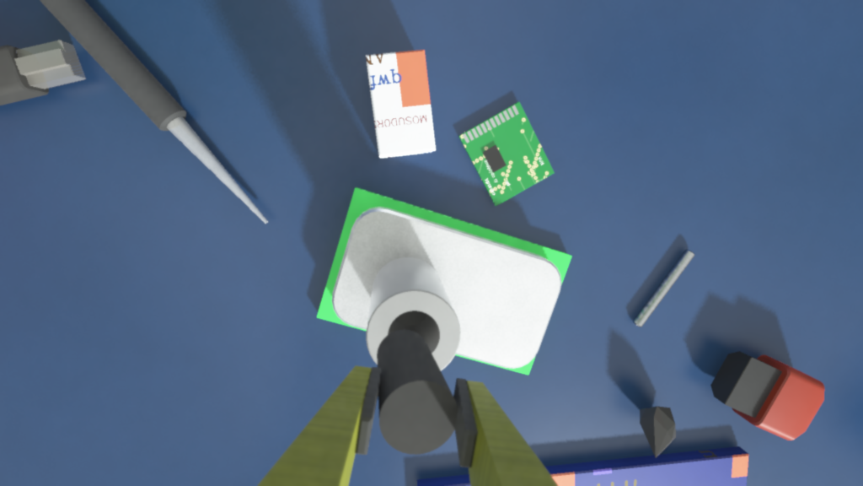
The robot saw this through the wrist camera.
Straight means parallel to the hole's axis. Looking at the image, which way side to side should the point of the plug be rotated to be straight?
Right

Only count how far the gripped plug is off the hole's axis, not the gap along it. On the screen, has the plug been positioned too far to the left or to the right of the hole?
It has been positioned too far to the left.

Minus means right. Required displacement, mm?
-3.4 mm

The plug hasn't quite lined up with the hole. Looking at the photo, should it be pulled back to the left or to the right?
It should be pulled back to the right.

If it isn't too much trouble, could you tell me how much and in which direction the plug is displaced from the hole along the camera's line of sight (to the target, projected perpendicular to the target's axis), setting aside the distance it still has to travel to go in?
1.0 mm toward the camera

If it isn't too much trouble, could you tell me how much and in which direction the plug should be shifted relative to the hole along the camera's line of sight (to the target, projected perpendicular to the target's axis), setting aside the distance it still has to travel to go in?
1.0 mm away from the camera
